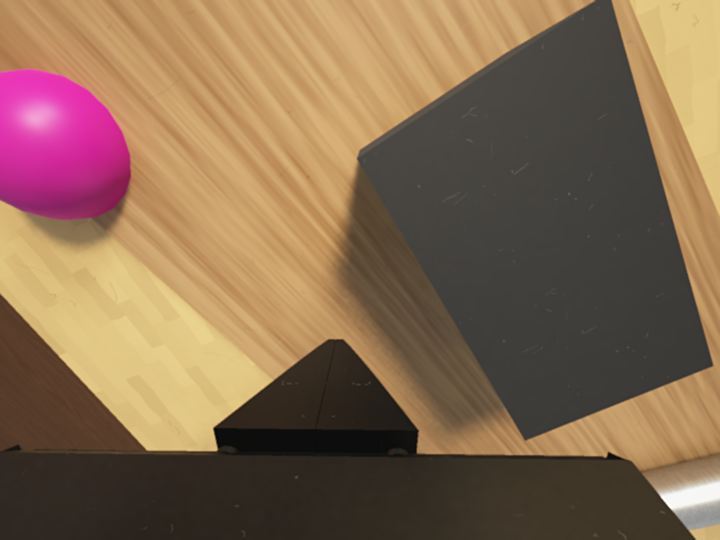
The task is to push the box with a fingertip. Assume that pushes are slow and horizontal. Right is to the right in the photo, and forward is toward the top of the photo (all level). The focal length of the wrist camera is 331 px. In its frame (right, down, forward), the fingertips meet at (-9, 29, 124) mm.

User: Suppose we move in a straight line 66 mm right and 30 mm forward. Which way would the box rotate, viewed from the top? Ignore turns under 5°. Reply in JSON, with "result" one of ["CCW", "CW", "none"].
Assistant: {"result": "none"}
